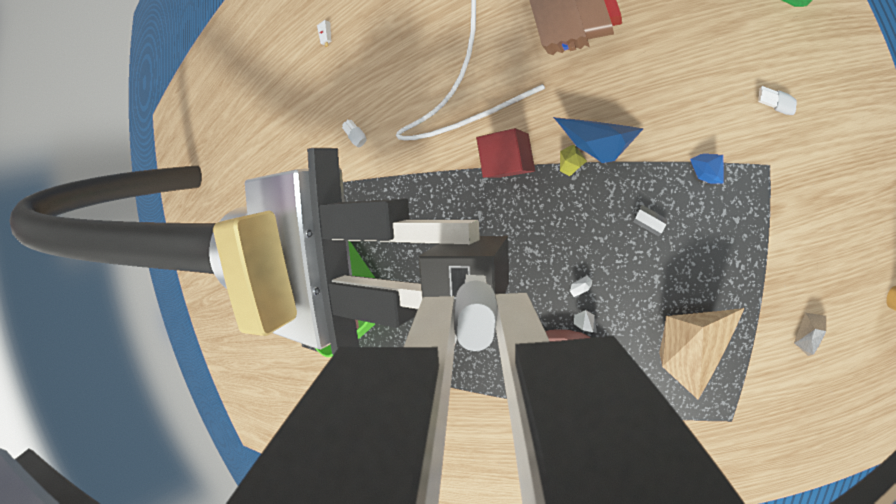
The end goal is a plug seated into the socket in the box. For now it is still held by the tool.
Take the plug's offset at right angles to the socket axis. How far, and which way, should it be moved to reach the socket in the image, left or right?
8 mm left

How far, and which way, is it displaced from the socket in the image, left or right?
8 mm right

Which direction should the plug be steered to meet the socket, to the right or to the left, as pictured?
It should be steered to the left.

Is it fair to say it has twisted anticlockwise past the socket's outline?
No

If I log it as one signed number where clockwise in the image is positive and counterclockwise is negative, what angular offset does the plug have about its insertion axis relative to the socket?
6°

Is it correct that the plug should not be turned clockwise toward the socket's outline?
Yes

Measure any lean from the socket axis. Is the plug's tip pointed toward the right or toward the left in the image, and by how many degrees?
Toward the left, 12°

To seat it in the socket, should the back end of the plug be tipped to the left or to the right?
left

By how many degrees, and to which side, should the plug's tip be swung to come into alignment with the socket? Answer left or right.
12 degrees, right
